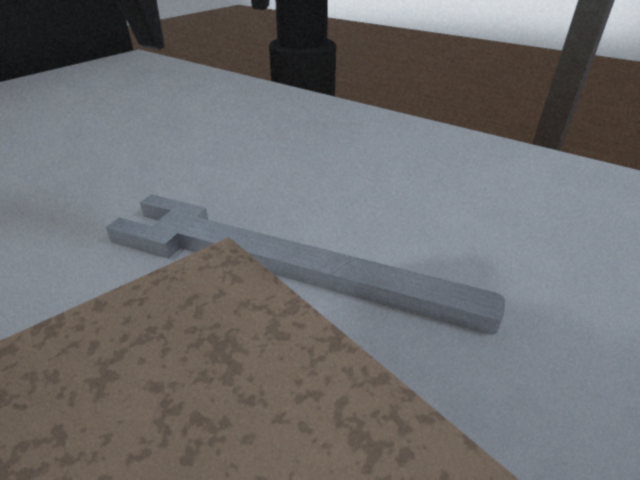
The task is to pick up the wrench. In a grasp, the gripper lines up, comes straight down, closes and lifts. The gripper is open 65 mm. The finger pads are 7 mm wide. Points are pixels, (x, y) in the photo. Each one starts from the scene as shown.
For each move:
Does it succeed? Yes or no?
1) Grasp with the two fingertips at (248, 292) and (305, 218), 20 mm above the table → No
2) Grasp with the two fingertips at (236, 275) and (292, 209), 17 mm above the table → No
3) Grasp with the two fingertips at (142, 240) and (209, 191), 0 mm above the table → No
